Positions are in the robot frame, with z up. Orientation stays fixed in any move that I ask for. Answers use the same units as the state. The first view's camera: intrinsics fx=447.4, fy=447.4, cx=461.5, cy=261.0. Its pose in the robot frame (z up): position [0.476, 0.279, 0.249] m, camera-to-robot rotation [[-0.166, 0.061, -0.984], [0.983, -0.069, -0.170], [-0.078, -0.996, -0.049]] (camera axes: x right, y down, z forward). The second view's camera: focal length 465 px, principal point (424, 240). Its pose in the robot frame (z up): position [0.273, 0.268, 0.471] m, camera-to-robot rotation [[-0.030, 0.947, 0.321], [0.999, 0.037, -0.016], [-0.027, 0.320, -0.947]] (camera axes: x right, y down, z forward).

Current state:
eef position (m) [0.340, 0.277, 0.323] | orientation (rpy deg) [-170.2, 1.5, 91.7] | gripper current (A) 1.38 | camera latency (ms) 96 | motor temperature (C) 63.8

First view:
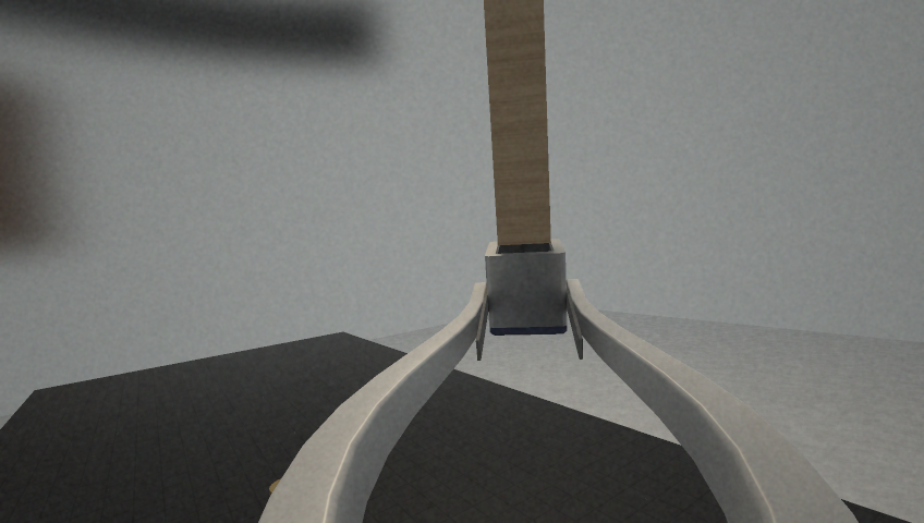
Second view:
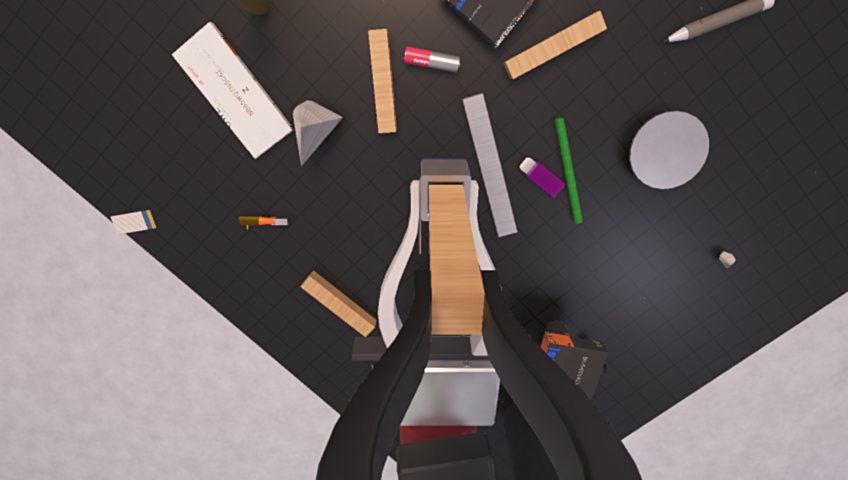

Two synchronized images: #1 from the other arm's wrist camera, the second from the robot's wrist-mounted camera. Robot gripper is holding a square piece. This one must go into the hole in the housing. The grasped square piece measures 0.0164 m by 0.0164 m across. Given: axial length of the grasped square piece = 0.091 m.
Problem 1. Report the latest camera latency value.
96 ms
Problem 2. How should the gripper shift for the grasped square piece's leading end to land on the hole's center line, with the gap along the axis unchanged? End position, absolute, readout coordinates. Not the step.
[0.340, 0.277, 0.323]
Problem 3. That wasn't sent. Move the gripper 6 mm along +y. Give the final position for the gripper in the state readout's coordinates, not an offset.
[0.340, 0.283, 0.323]
